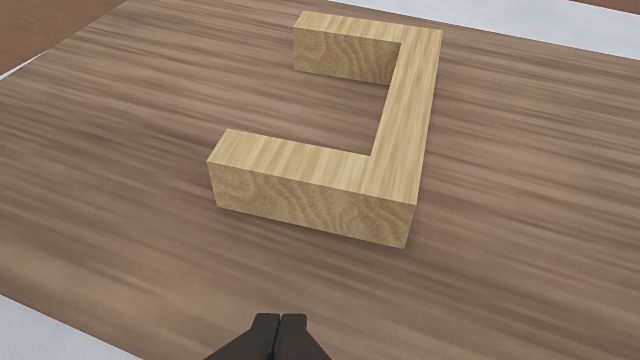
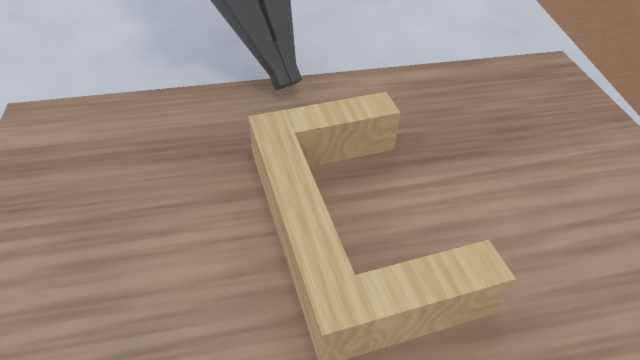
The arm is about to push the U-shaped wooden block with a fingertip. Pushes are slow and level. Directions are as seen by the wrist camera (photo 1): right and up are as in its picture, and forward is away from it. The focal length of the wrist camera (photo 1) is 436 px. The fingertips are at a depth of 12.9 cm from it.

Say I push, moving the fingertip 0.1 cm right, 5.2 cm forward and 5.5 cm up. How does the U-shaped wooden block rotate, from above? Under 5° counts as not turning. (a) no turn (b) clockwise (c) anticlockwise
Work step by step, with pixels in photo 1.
The push goes from (281, 331) to (294, 154).
In photo 1, it goes mostly up.
The center of mass is at (365, 111). Projected to the push's height, it's at (364, 119).
The push's line passes left of the center of mass.
Pushing up, left of the center of mass, turns it clockwise.
Answer: b

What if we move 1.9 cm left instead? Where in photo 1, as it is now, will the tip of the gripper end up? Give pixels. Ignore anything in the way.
(215, 331)

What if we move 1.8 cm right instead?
(341, 331)

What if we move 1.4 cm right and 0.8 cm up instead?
(329, 305)

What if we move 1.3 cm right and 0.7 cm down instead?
(326, 354)

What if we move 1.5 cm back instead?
(275, 351)
